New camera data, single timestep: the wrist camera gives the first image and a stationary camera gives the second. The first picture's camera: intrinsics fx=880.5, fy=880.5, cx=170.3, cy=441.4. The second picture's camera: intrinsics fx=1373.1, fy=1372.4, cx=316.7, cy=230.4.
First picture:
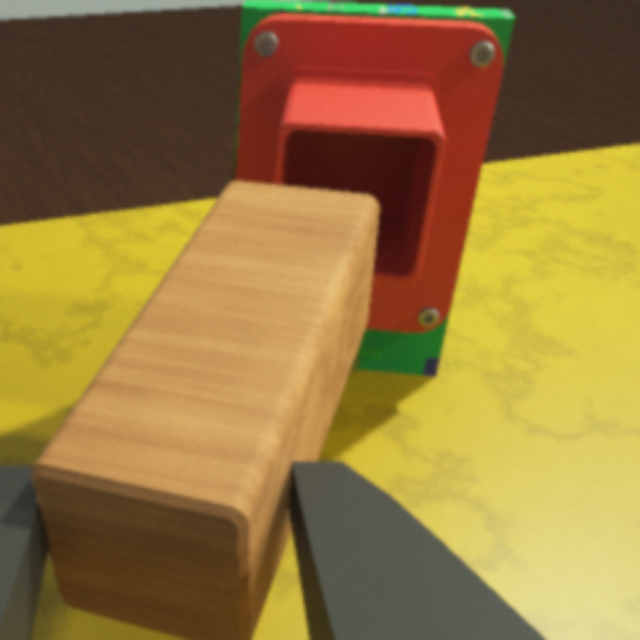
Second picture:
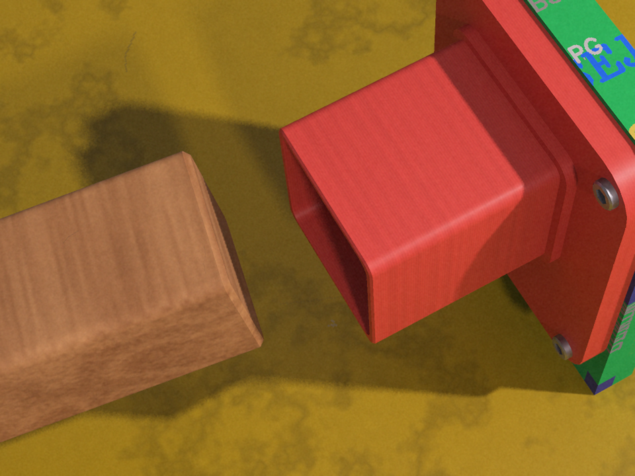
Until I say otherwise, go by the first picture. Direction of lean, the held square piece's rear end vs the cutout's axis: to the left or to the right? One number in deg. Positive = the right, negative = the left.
-11

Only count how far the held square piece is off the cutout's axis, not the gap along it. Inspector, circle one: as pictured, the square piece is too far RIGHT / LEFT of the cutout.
Left

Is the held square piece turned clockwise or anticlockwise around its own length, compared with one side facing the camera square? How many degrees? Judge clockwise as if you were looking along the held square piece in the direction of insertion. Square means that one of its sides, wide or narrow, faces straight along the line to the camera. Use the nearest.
anticlockwise, 22°

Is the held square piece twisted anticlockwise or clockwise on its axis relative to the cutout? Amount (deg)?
anticlockwise, 3°

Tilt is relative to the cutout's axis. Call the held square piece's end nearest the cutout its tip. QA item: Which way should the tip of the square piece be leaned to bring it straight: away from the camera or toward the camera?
The tip should be leaned 7° away from the camera.

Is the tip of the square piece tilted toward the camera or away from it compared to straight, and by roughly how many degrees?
Toward the camera, 7°

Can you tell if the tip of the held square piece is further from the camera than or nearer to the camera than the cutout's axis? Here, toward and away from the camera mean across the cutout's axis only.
further
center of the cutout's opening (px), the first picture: (351, 206)
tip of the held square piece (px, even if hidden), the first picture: (299, 255)
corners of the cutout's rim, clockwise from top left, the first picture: (285, 129), (439, 138), (413, 279), (273, 268)
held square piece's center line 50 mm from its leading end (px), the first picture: (221, 409)
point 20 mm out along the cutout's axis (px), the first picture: (351, 244)
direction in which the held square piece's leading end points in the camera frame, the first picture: [0.35, -0.64, 0.68]
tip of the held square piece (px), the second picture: (227, 248)
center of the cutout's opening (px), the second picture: (326, 240)
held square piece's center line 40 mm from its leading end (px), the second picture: (25, 323)
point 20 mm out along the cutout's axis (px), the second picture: (227, 290)
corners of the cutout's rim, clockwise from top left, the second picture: (280, 134), (366, 270), (369, 339), (292, 214)
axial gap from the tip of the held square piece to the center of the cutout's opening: 15.7 mm
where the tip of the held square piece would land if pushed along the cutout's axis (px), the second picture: (302, 210)
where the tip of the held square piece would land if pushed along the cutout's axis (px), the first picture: (302, 225)

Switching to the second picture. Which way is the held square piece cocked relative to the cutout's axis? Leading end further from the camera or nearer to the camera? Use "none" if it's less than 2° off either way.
nearer

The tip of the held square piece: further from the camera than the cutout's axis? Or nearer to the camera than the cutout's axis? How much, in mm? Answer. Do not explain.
further, 8.5 mm

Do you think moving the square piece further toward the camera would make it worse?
No
